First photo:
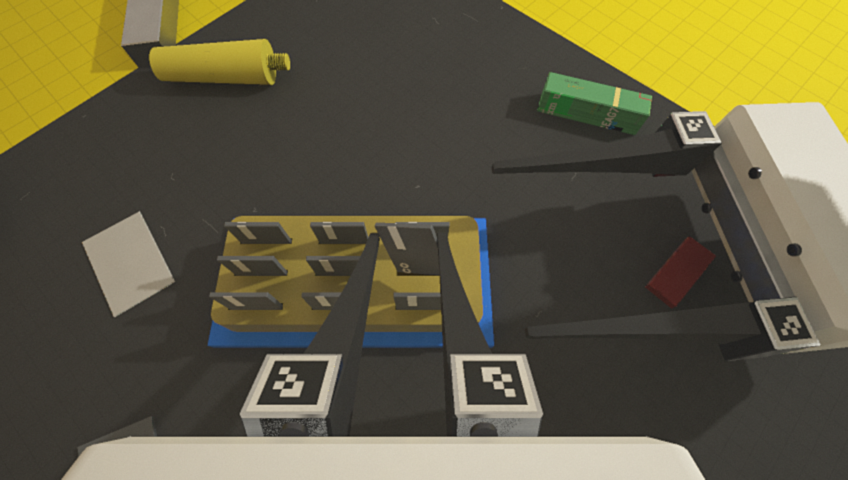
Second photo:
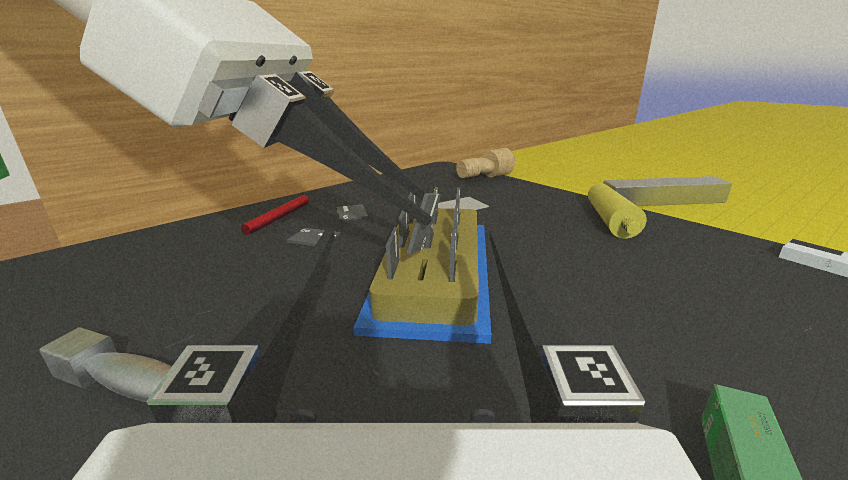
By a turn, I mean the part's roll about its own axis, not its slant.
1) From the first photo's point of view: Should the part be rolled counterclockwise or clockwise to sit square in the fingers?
counterclockwise
